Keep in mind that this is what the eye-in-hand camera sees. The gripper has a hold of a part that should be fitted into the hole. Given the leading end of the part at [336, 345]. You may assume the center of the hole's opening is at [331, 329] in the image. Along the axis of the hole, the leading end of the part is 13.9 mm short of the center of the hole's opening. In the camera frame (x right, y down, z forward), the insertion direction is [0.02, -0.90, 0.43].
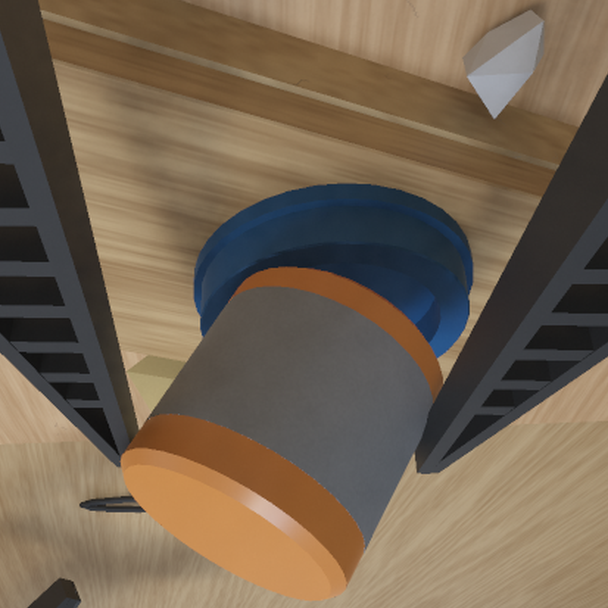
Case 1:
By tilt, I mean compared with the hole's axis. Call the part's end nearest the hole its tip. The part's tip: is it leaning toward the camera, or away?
away
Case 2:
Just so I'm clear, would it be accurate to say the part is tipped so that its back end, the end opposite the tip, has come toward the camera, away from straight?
Yes
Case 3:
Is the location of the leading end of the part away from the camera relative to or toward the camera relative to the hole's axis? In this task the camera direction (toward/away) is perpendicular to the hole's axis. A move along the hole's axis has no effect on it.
toward
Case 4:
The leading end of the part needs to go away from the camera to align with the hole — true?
yes
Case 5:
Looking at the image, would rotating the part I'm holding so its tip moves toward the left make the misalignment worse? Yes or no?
No
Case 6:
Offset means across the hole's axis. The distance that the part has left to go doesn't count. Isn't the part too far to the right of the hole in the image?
Yes
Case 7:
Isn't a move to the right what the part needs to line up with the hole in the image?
No
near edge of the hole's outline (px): [327, 263]
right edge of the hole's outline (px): [440, 321]
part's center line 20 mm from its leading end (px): [292, 419]
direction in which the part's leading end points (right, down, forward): [0.50, -0.78, 0.39]
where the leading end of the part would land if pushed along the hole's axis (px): [333, 291]
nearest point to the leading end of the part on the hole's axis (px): [334, 380]
